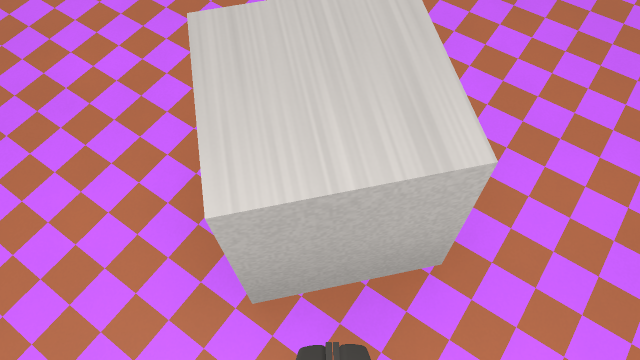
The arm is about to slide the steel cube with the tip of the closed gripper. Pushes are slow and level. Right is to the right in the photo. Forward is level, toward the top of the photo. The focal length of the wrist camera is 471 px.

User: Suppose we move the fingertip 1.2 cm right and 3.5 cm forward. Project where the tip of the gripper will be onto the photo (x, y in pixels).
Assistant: (374, 223)

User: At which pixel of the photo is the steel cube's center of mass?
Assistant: (326, 151)

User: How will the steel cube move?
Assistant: It slides, and turns counterclockwise by about 10° (seen from above).

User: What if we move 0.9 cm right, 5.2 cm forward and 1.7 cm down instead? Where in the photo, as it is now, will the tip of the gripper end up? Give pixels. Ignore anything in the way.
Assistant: (360, 195)
